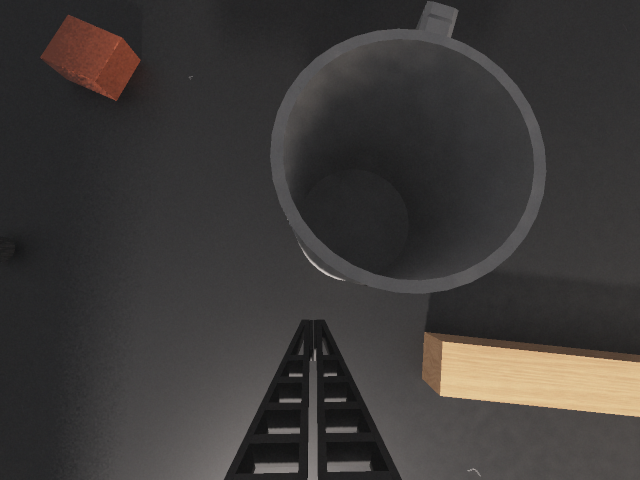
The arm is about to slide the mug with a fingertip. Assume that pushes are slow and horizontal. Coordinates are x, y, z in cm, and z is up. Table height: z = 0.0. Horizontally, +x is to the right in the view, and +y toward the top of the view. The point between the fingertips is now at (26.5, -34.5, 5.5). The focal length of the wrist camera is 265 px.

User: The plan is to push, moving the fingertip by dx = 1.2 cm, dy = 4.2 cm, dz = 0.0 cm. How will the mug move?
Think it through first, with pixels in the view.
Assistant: The push goes from (313, 325) to (338, 230).
In the view, it goes mostly up.
The center of mass is at (370, 194). Projected to the push's height, it's at (375, 187).
The push's line passes left of the center of mass.
Pushing up, left of the center of mass, turns it clockwise.
Answer: It slides, and turns clockwise by about 5° (seen from above).

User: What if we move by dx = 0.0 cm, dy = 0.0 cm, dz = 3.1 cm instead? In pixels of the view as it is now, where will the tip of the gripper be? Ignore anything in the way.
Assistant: (313, 344)

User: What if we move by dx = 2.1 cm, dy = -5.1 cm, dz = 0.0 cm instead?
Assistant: (364, 452)

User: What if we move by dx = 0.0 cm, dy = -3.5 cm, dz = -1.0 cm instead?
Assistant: (312, 399)
